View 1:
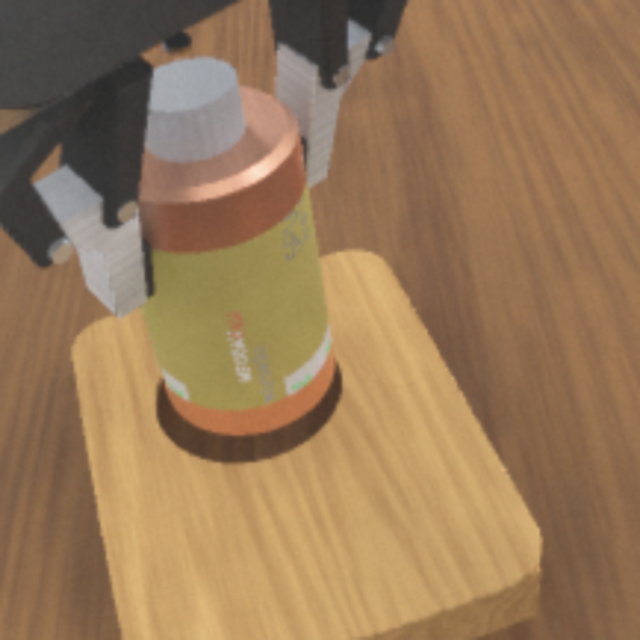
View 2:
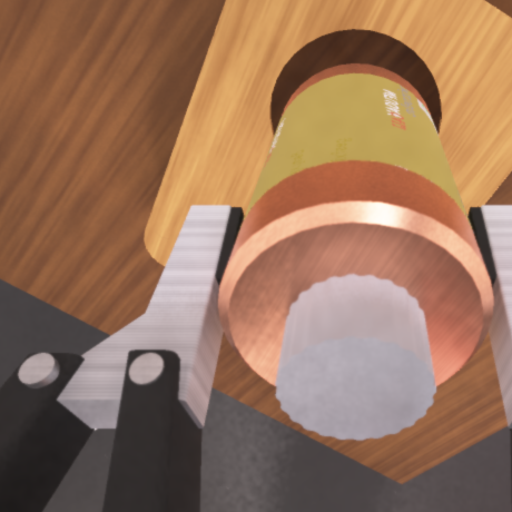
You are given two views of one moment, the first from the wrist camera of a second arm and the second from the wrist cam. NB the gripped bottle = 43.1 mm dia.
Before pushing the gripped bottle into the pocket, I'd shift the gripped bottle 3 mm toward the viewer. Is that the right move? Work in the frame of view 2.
Yes. It's already straight, so go ahead.
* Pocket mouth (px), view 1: (247, 388)
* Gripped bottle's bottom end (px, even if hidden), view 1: (251, 375)
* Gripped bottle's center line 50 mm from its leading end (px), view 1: (215, 220)
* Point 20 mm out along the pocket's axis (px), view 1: (234, 334)
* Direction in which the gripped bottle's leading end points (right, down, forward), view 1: [0.14, 0.82, 0.56]
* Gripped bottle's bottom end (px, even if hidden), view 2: (356, 140)
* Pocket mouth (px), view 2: (355, 120)
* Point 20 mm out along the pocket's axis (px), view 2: (355, 149)
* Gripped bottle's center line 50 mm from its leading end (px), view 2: (356, 242)
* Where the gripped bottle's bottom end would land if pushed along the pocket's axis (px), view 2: (356, 130)
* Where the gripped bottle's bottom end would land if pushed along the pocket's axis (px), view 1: (255, 393)
